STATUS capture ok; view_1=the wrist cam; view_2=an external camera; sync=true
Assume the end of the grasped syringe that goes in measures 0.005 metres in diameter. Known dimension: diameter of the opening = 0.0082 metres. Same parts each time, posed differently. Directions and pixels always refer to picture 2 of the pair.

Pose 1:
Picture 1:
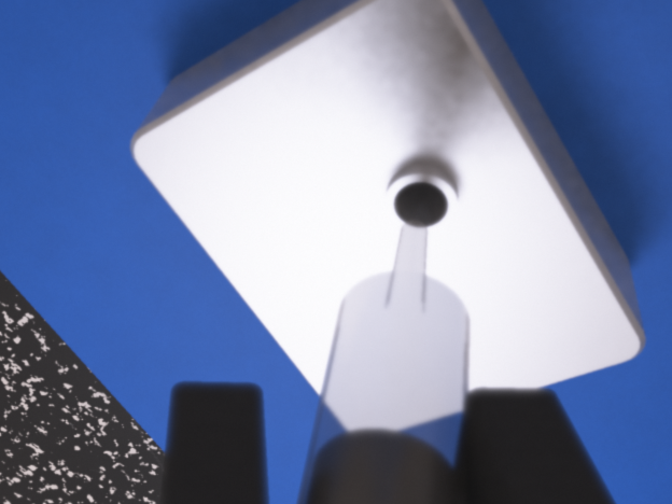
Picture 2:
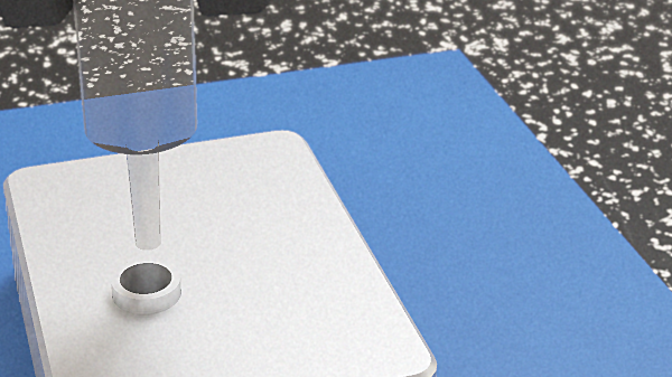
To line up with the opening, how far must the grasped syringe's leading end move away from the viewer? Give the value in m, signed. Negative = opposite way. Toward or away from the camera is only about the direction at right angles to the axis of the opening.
0.000
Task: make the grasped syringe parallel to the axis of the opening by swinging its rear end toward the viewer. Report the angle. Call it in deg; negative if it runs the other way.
0
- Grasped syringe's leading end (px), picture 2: [148, 242]
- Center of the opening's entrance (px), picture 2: [145, 278]

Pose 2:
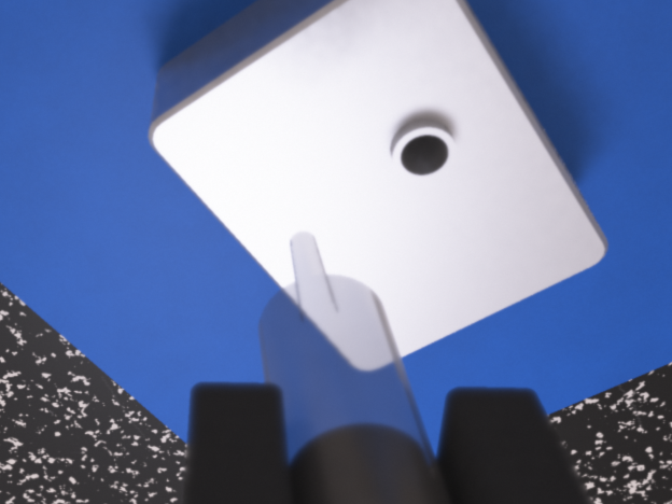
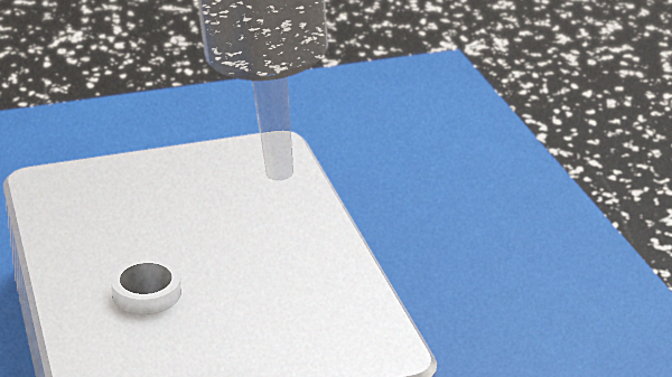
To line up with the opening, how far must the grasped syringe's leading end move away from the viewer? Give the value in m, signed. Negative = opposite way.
0.009
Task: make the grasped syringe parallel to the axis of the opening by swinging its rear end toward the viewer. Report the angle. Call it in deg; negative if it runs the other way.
-4
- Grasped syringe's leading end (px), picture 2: [279, 172]
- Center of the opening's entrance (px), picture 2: [145, 278]

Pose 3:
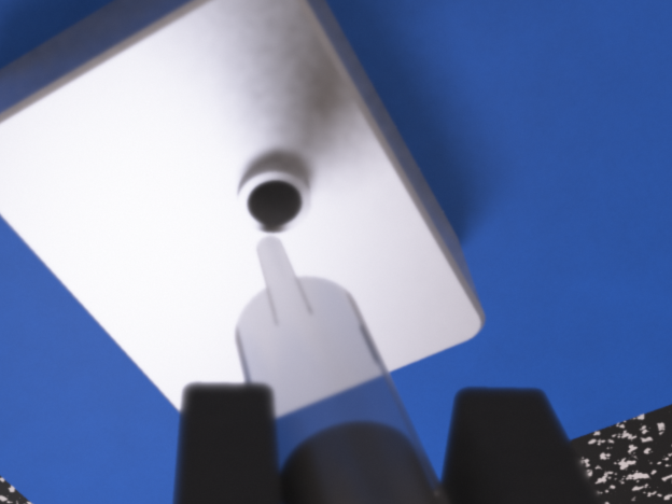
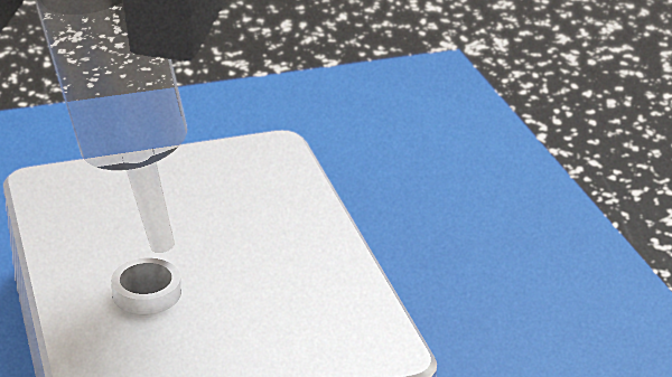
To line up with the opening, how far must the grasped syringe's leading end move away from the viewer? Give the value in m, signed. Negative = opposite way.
-0.006
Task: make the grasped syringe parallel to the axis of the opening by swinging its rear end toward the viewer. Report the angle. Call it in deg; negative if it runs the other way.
-3
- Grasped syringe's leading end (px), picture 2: [162, 245]
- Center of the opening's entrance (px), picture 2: [145, 278]

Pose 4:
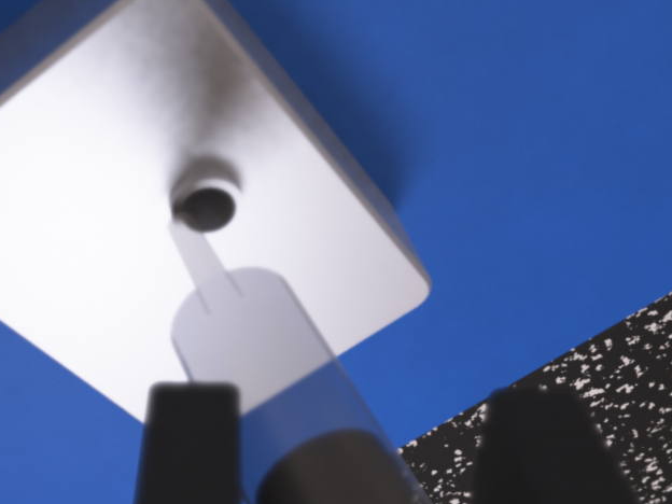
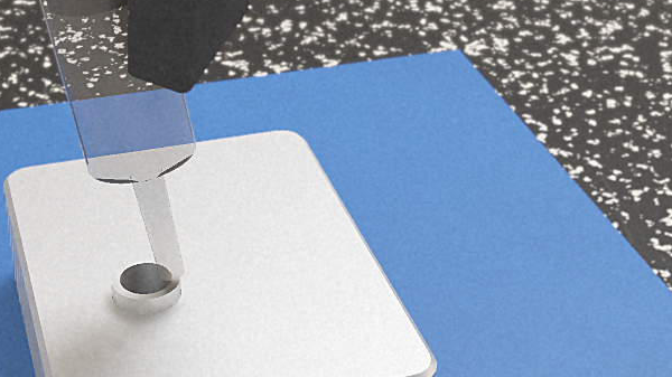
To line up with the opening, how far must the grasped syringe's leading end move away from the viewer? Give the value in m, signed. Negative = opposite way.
0.001
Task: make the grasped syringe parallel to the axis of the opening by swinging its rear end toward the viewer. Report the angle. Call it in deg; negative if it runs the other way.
5
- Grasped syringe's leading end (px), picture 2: [172, 273]
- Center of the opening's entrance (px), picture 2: [145, 278]
